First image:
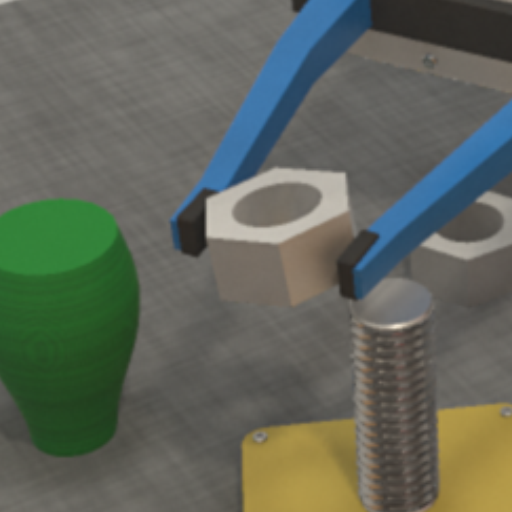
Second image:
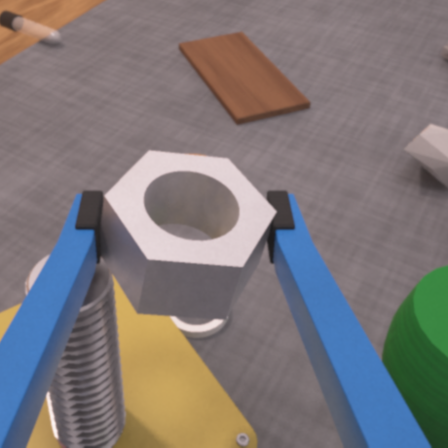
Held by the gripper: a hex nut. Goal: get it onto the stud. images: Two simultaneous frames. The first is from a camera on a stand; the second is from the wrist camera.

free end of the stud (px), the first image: (391, 301)
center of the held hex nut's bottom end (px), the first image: (290, 267)
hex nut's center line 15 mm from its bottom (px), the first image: (280, 221)
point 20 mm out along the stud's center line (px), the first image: (388, 242)
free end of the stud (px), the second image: (69, 278)
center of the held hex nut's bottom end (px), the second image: (179, 257)
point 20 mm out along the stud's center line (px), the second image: (61, 224)
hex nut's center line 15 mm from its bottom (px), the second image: (188, 218)
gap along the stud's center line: 4.8 mm
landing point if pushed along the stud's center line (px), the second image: (179, 269)
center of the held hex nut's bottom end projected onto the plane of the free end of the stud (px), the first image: (291, 281)

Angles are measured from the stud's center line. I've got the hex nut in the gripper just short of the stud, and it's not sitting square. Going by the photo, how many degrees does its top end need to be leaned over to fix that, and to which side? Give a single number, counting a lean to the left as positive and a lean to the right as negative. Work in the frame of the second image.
9°

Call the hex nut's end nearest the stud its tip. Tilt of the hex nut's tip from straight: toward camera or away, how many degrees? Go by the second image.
Away, 3°

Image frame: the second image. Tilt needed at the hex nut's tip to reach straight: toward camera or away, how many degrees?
Toward, 3°

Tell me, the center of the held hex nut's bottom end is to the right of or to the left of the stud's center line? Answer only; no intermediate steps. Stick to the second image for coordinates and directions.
right

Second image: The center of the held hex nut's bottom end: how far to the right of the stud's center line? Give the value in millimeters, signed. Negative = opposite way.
+30.0
